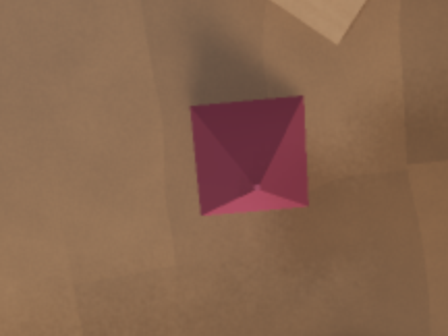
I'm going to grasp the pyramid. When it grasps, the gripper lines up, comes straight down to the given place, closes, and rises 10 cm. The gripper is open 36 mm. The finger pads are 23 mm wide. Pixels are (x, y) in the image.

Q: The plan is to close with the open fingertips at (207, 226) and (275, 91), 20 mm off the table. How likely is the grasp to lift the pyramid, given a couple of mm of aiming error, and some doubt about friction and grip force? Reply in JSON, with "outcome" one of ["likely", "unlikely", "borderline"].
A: {"outcome": "borderline"}
